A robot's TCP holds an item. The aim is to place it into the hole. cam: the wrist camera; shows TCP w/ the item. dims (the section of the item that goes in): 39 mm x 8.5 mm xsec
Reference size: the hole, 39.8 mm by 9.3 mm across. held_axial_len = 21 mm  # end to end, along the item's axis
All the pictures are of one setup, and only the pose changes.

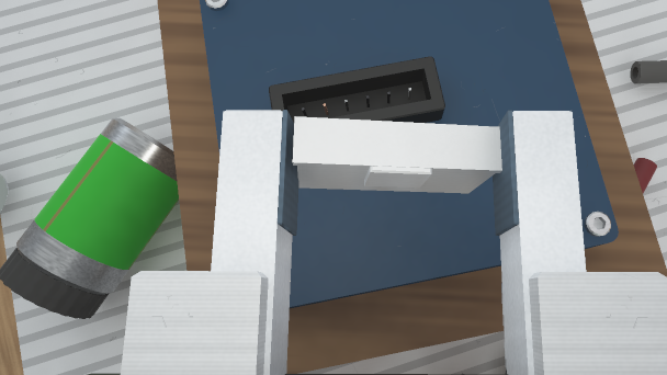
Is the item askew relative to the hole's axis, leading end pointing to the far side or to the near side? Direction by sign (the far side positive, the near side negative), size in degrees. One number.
0

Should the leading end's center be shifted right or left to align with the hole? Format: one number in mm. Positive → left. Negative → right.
+6

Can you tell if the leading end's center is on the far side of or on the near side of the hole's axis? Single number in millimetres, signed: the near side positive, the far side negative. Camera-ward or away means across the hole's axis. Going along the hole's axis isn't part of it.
+26

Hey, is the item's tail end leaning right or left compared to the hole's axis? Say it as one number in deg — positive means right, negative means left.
+8

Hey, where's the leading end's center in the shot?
(385, 173)

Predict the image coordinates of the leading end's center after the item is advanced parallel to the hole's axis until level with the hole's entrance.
(385, 188)

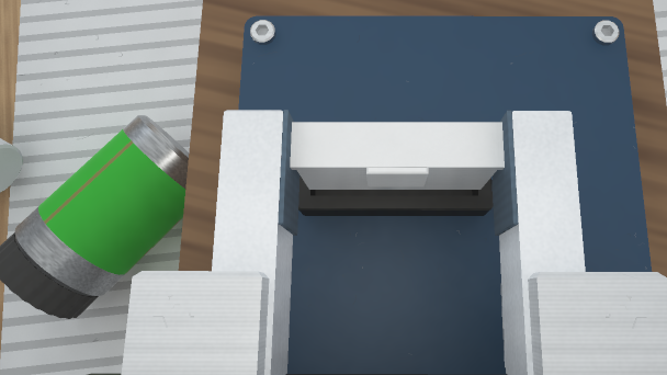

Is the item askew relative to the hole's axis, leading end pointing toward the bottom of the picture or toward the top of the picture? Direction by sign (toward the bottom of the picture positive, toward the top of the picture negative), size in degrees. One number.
0

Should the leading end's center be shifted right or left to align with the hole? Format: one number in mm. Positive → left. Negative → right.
0

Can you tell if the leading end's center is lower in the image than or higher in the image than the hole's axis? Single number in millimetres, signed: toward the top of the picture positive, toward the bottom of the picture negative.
0

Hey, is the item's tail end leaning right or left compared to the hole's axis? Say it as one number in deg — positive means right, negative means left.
0

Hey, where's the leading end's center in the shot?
(394, 172)

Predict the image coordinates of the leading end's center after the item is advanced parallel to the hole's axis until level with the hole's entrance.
(394, 176)

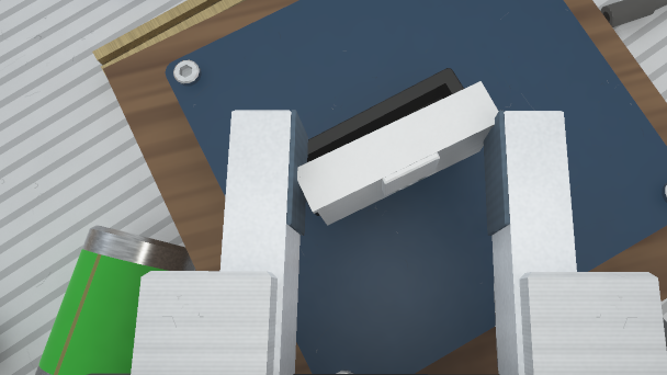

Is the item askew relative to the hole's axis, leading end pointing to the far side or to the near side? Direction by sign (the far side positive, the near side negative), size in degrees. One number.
0

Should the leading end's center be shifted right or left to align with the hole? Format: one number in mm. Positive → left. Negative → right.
+3

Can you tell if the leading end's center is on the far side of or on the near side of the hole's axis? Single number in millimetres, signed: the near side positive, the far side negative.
+9

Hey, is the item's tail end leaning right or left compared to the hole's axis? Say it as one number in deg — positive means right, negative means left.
0

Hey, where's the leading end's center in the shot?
(396, 172)

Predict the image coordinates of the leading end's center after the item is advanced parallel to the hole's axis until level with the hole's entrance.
(396, 174)
